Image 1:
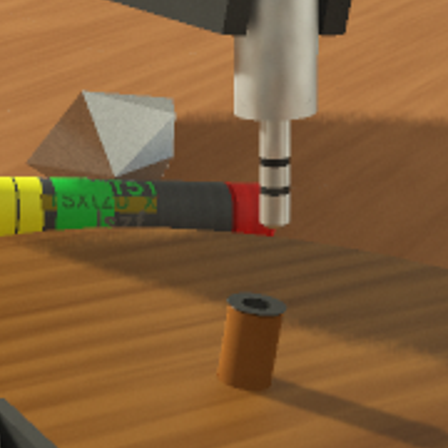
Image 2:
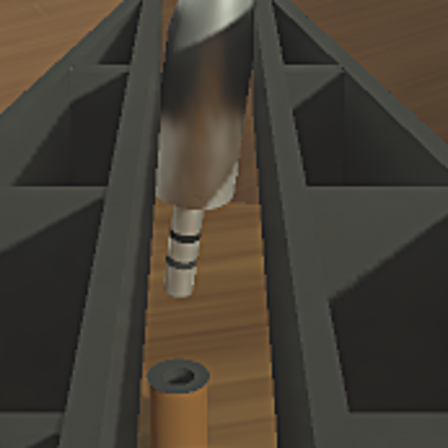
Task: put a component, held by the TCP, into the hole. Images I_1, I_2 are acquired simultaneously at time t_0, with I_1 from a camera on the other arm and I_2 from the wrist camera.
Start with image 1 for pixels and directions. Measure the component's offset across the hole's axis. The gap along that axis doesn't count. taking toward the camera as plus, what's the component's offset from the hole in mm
+0.7 mm
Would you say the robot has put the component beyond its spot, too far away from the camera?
No
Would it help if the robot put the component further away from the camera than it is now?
Yes
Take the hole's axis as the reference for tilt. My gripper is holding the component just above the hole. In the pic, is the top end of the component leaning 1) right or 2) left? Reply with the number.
2
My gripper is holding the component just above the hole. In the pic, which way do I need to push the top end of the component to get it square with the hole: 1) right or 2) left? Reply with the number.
1
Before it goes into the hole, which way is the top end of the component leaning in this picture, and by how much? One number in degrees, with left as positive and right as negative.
9°
